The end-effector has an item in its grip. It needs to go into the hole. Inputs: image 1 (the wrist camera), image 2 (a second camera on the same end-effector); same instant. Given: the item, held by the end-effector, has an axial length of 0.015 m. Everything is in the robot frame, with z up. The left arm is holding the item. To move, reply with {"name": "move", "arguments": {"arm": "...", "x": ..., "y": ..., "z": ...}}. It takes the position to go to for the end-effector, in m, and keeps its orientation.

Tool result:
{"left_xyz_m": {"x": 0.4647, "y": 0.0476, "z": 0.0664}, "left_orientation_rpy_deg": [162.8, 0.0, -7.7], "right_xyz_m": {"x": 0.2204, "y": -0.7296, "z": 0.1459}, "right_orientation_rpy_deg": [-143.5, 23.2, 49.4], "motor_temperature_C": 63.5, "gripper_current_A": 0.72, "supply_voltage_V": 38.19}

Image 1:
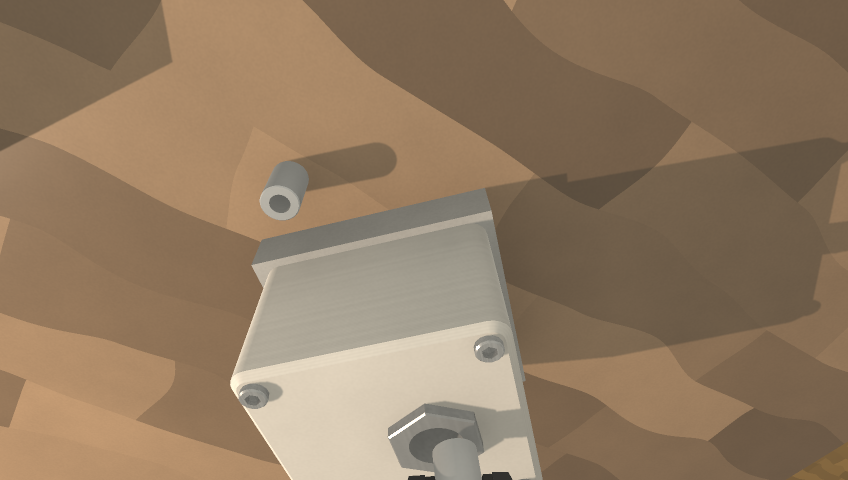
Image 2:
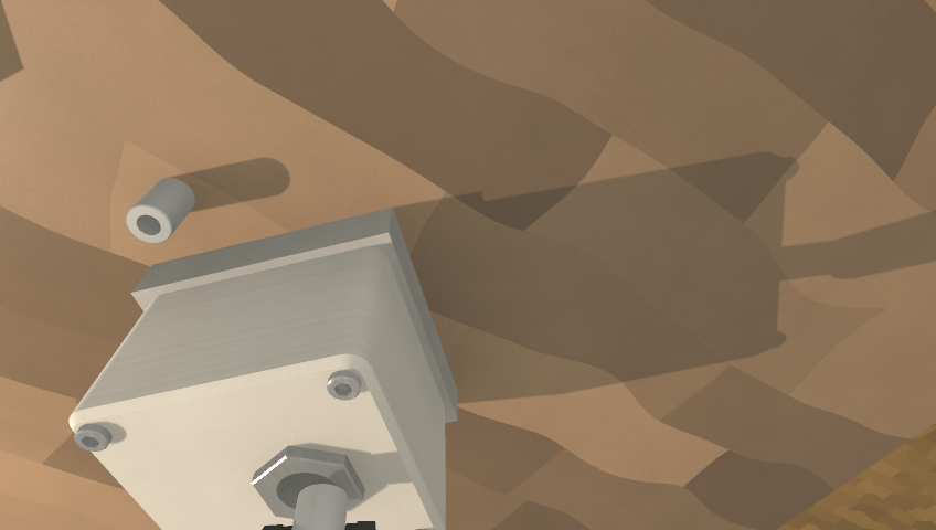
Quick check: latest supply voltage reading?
38.19 V
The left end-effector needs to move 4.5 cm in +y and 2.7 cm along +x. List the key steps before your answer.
Now at {"x": 0.4647, "y": 0.0476, "z": 0.0664}
Move by {"x": 0.0270, "y": 0.0450, "z": 0.0000}
x: 0.4647 + 0.0270 = 0.4917
y: 0.0476 + 0.0450 = 0.0926
z: 0.0664 + 0.0000 = 0.0664
So: {"name": "move", "arguments": {"arm": "left", "x": 0.4917, "y": 0.0926, "z": 0.0664}}
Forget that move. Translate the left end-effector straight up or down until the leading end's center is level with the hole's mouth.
{"name": "move", "arguments": {"arm": "left", "x": 0.4647, "y": 0.0476, "z": 0.0637}}
